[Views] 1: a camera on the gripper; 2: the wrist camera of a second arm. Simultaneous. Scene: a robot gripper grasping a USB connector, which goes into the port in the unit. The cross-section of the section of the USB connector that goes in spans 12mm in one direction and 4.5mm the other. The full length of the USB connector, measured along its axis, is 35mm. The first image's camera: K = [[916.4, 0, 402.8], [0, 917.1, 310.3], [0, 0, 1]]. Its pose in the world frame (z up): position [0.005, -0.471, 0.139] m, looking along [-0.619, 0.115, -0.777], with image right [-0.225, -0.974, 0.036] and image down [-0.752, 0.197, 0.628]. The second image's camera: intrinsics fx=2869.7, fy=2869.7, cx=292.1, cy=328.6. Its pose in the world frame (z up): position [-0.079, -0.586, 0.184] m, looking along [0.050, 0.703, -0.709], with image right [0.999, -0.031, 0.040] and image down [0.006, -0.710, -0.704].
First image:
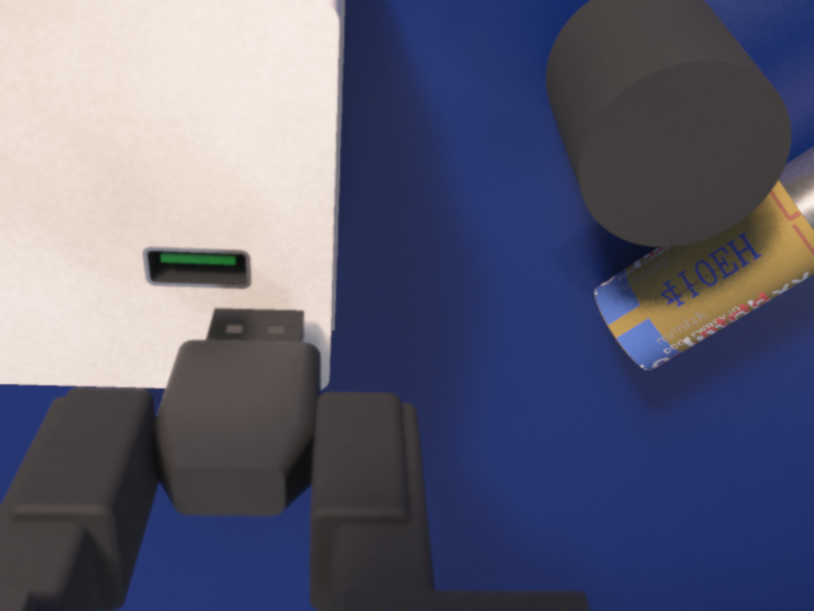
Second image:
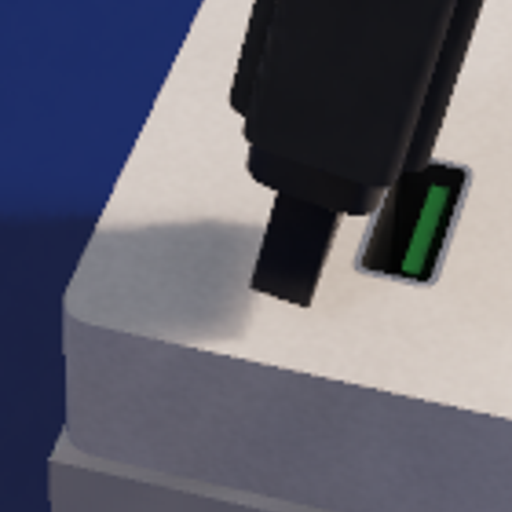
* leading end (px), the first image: [259, 322]
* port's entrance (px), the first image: [197, 268]
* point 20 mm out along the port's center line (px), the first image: [173, 371]
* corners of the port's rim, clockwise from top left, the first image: [146, 249], [245, 253], [247, 285], [150, 282]
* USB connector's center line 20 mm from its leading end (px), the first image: [243, 409]
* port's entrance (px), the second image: [414, 218]
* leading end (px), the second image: [299, 244]
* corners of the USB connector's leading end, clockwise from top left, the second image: [291, 180], [349, 200], [308, 311], [247, 290]
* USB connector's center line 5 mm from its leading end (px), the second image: [314, 196]
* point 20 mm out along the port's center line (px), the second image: [435, 5]
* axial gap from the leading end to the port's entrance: 2.8 mm
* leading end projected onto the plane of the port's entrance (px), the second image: [297, 272]
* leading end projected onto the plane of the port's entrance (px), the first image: [261, 309]

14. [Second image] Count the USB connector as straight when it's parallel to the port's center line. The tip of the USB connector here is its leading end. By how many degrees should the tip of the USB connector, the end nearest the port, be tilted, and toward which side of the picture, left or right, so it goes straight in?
10° to the right

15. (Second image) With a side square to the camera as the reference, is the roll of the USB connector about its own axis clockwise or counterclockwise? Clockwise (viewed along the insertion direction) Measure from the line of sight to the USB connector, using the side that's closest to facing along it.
clockwise

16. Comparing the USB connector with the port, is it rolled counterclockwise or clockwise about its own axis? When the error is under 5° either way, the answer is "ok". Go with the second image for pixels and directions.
ok

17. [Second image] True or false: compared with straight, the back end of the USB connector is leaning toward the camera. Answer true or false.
true

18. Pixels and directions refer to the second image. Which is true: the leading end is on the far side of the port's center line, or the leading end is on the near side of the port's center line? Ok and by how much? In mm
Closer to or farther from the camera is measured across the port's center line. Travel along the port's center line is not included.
6.7 mm to the near side

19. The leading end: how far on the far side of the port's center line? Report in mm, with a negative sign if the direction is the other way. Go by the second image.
-6.7

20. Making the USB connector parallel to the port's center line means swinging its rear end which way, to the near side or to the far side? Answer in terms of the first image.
far side

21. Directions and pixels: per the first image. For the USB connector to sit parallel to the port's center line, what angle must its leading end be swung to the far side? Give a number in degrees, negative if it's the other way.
-10
